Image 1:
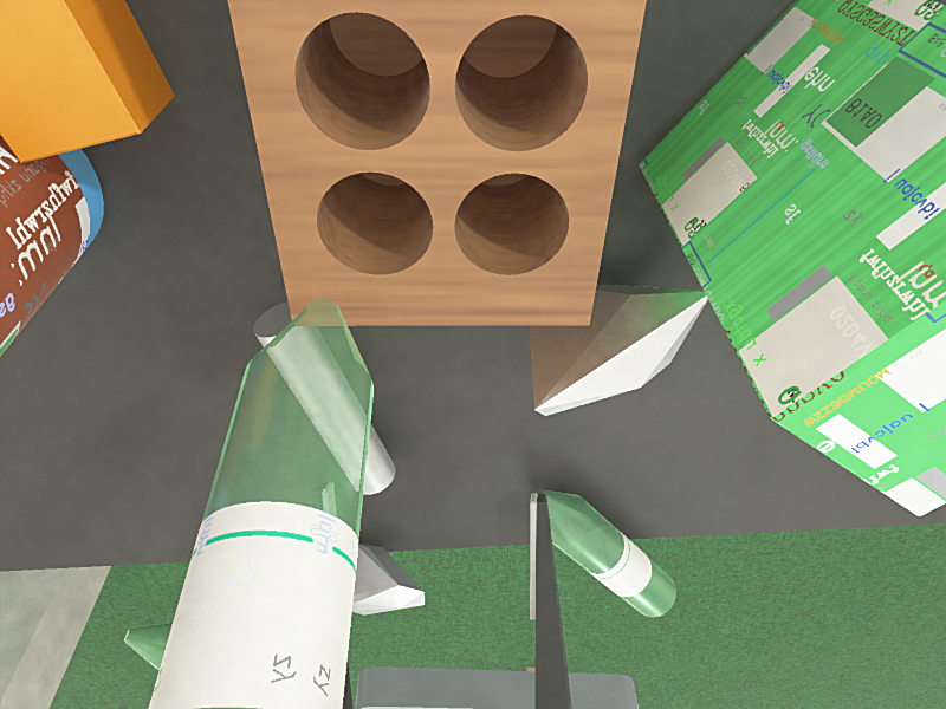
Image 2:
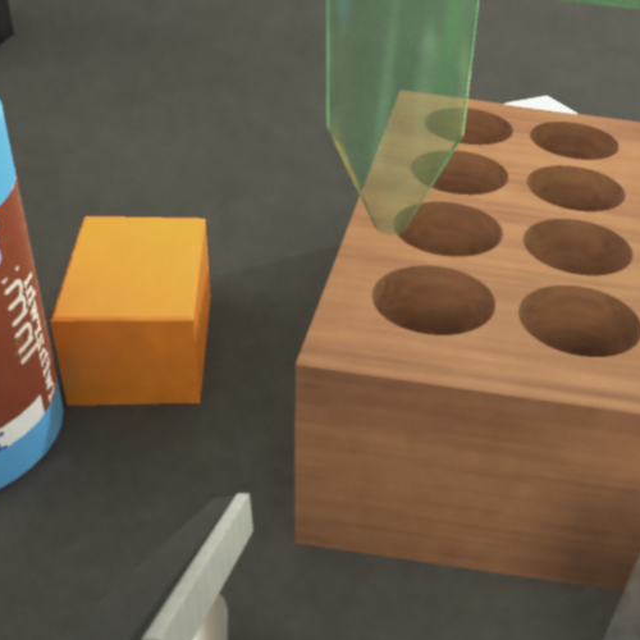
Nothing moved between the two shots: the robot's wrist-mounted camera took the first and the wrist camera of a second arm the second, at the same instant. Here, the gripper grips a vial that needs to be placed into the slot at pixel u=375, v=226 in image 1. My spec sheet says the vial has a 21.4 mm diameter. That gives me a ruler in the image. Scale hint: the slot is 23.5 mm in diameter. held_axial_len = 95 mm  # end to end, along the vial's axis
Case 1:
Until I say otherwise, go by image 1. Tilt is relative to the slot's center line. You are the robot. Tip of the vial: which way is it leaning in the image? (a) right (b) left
b

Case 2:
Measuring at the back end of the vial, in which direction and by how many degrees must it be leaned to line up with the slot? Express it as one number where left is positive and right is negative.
+1.6°

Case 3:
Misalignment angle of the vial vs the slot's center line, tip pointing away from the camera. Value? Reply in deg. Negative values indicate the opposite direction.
-6.3

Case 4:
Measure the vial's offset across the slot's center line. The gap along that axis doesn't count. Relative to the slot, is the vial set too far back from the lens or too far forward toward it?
Too far back from the lens, 9.2 mm.
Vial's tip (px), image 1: [324, 308]
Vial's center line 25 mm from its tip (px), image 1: [304, 413]
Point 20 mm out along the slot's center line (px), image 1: [366, 282]
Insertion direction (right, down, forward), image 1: [-0.03, -0.65, 0.76]
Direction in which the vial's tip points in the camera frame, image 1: [-0.03, -0.73, 0.68]
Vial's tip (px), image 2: [390, 225]
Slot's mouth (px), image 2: [434, 298]
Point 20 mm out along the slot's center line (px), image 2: [444, 203]
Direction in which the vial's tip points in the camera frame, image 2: [-0.08, 0.71, 0.70]
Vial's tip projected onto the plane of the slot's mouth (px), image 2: [383, 313]
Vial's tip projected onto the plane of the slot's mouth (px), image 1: [337, 256]

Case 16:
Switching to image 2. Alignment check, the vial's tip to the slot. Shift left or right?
Right

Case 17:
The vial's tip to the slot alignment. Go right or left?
Right

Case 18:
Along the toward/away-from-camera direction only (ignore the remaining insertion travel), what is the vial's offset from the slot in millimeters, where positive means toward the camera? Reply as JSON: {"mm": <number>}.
{"mm": 6.5}
